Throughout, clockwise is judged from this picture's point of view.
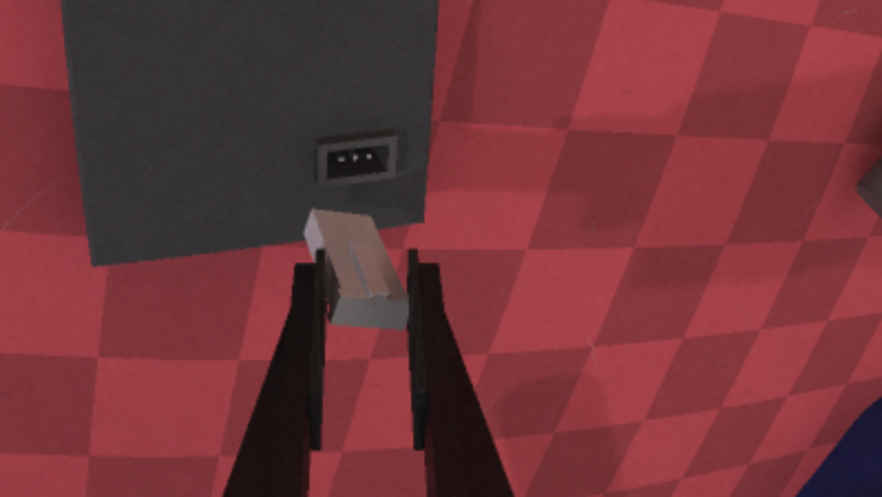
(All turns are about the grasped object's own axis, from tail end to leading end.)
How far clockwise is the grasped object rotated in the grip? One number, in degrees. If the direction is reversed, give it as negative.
18
